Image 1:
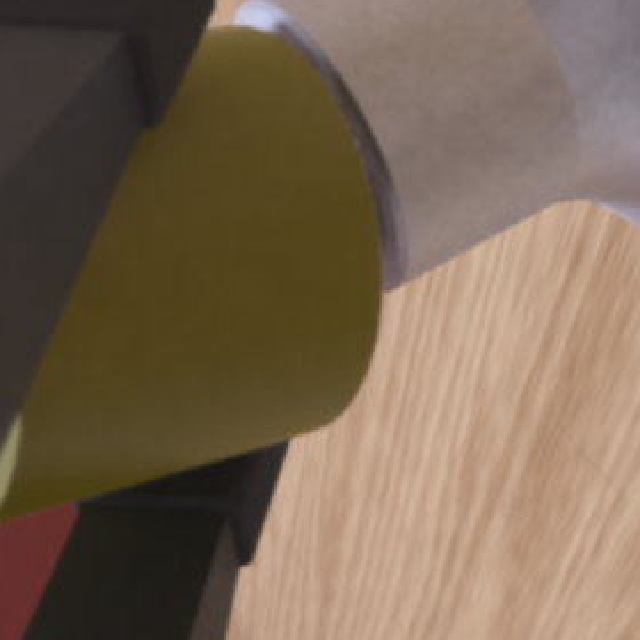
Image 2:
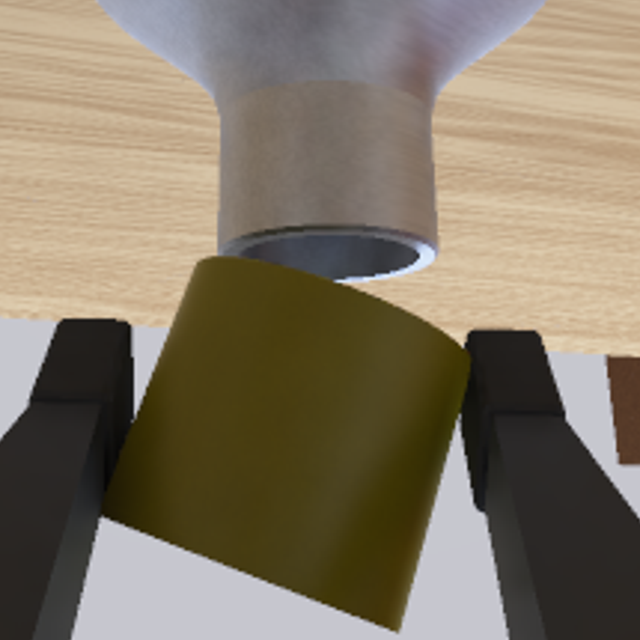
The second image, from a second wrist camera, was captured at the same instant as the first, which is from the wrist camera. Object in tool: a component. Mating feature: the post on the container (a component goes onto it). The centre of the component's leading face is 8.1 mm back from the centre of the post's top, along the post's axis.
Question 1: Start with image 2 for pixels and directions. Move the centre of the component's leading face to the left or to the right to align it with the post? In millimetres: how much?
0 mm
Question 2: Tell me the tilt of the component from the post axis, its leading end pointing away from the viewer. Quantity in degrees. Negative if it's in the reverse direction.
1
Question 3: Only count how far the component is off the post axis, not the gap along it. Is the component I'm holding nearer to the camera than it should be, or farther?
It's nearer than it should be.
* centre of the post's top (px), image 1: (311, 152)
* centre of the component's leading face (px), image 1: (263, 230)
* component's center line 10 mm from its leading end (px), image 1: (150, 253)
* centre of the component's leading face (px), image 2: (331, 315)
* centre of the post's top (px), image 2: (328, 258)
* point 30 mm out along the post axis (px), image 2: (332, 525)
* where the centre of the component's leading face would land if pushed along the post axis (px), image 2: (330, 246)
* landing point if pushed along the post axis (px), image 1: (349, 188)
